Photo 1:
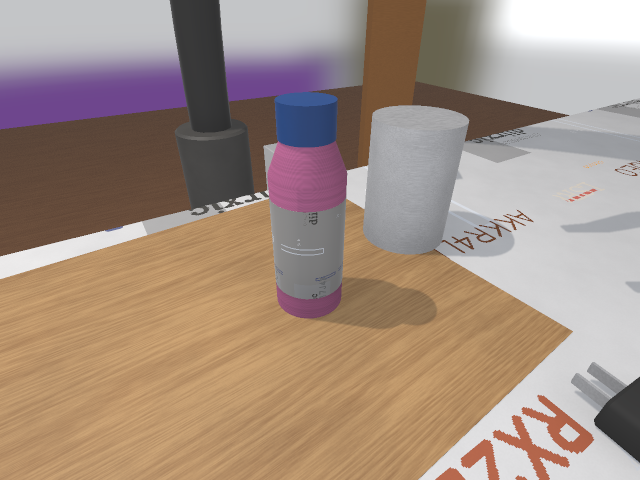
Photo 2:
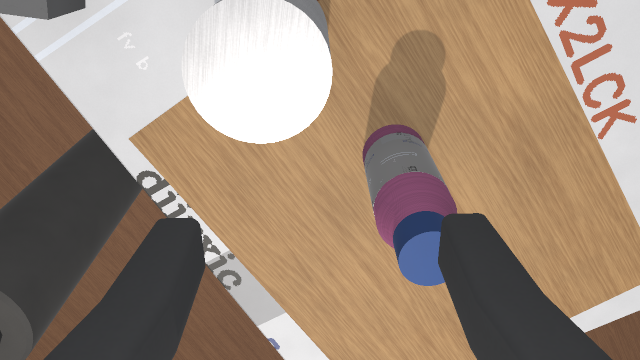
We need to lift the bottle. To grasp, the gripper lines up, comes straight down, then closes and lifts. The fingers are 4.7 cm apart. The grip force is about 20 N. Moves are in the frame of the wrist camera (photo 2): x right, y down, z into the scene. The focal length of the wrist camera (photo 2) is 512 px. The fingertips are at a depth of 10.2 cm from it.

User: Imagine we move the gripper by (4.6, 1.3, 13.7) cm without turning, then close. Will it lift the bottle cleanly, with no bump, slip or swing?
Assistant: Yes

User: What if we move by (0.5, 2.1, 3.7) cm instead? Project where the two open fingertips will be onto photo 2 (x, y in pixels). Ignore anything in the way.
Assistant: (251, 304) and (424, 301)

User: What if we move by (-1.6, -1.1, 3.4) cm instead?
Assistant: (172, 186) and (349, 183)

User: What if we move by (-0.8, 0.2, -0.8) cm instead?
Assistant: (149, 263) and (405, 259)

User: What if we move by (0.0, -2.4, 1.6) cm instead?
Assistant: (219, 131) and (423, 127)

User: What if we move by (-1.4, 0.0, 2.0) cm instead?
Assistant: (164, 235) and (362, 232)

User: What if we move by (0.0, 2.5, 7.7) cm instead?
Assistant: (253, 289) and (388, 286)

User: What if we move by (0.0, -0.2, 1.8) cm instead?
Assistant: (220, 226) and (421, 223)
